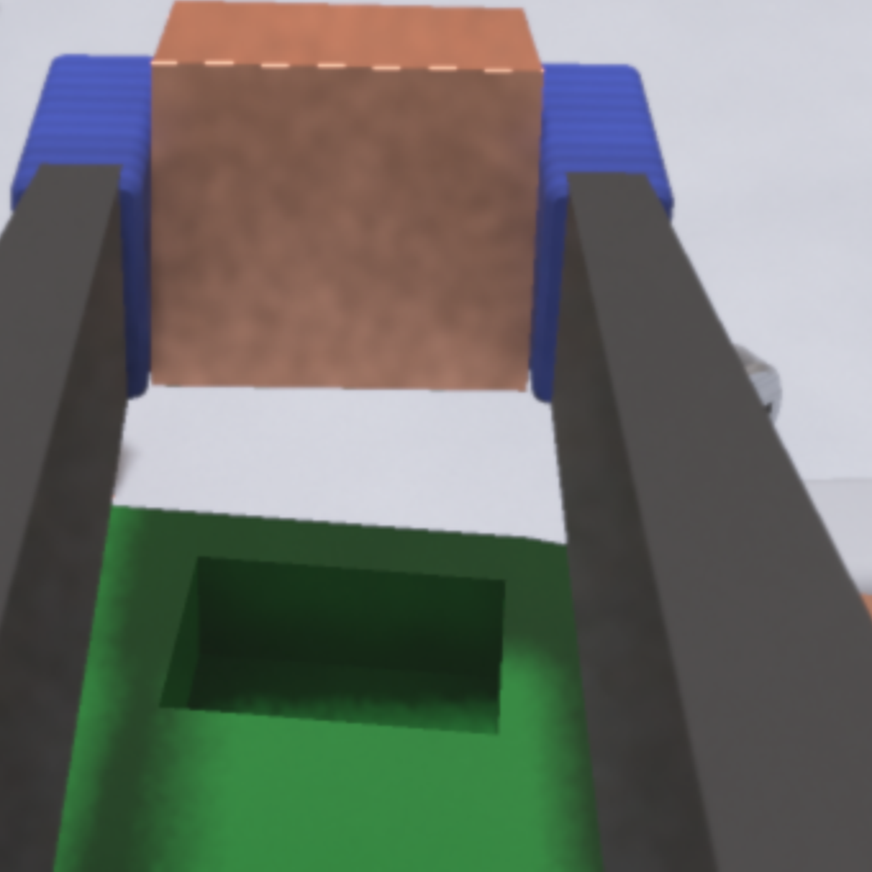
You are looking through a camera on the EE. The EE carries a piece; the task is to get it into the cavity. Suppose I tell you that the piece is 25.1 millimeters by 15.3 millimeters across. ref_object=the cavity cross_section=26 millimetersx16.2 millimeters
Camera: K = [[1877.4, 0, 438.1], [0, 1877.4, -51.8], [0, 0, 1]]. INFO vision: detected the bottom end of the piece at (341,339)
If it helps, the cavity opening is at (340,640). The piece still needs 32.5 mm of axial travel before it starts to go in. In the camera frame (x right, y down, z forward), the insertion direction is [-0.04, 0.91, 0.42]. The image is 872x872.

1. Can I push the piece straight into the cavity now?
Not yet. Tilt the piece's upper end 11° toward the viewer, pivoting on its lower end. Turn it 6° clockwise, as seen from its upper end. Move the piece 4 mm away from the viewer. Then guide it straight in.
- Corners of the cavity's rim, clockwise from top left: (197,556), (505,580), (498,735), (158,707)
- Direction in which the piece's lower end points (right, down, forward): [-0.04, 0.97, 0.23]
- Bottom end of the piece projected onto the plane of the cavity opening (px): (333,680)
